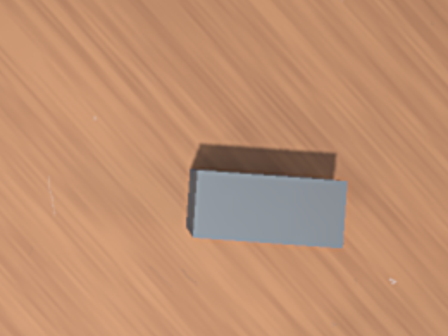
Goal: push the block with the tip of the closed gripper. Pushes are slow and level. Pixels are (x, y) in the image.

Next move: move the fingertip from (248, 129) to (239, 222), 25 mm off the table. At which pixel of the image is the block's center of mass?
(260, 205)

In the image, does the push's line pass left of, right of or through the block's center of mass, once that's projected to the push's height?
Left of it

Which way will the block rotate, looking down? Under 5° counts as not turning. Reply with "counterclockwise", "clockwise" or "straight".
counterclockwise
